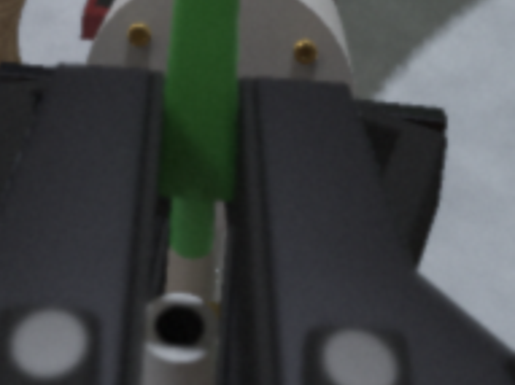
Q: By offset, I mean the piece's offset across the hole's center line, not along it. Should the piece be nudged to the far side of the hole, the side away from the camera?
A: No

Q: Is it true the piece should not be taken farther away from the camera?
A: Yes

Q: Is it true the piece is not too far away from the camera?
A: No

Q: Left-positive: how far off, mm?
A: -1 mm

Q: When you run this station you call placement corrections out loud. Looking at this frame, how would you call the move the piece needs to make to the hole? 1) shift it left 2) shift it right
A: 1

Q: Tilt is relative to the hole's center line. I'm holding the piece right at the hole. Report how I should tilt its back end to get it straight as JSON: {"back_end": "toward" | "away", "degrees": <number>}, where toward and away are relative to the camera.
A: {"back_end": "toward", "degrees": 5.4}

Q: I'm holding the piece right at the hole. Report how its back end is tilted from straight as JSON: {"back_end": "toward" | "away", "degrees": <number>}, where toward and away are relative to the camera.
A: {"back_end": "away", "degrees": 5.4}

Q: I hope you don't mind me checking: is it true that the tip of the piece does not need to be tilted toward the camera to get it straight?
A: Yes
